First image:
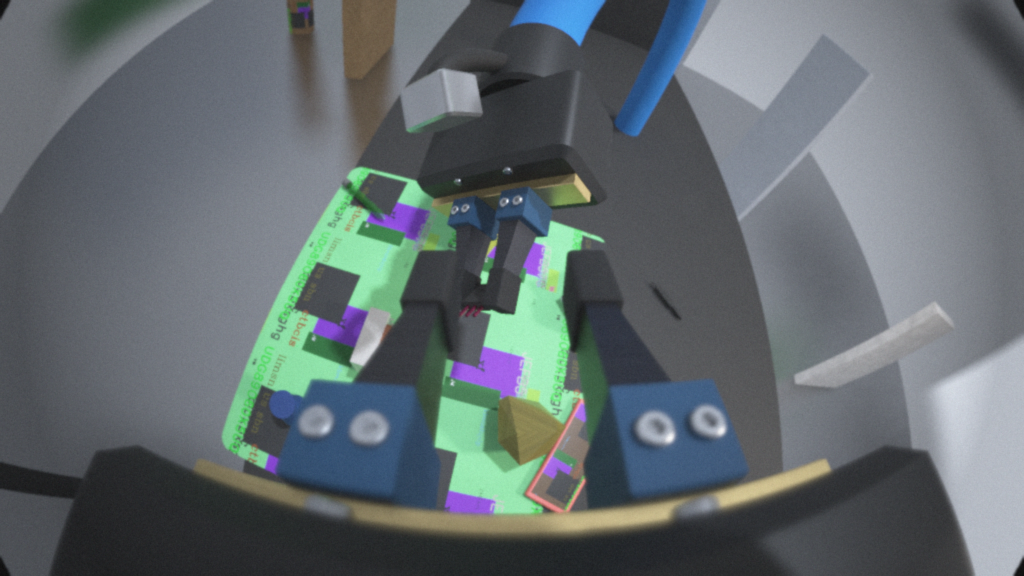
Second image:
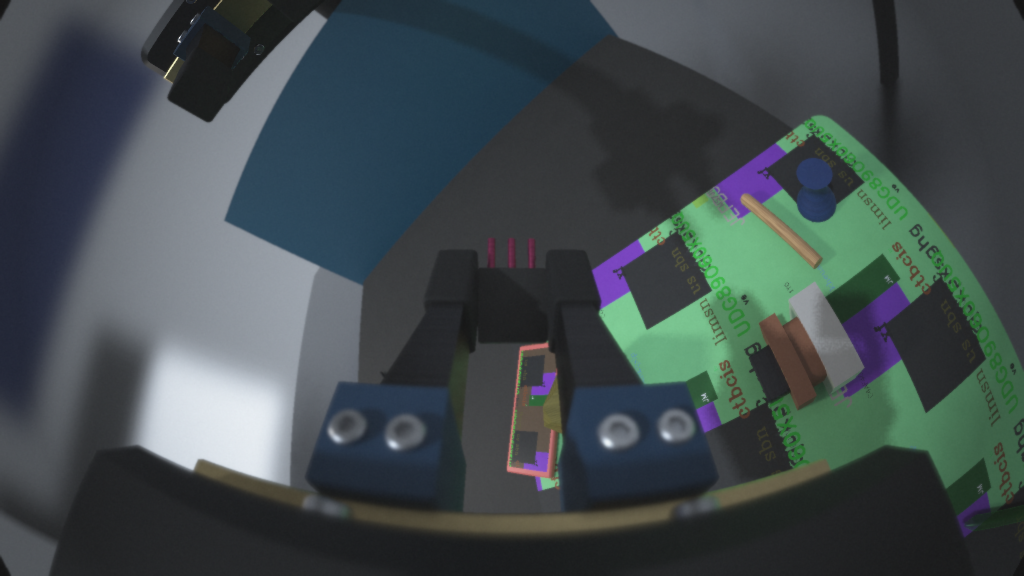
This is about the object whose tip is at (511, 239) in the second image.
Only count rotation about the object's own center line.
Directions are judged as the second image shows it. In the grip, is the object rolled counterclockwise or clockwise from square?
clockwise
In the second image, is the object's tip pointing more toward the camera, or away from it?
away
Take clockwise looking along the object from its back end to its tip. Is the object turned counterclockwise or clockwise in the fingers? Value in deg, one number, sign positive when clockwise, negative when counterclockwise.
4.2
